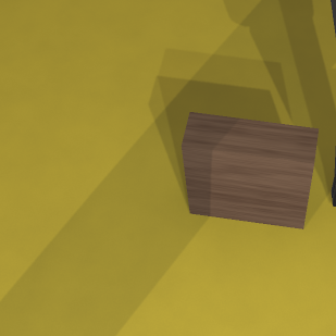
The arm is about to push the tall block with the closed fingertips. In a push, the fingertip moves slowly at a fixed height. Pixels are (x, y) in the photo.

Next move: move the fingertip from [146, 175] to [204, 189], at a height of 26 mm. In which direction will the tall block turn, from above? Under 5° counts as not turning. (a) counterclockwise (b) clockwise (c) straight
a
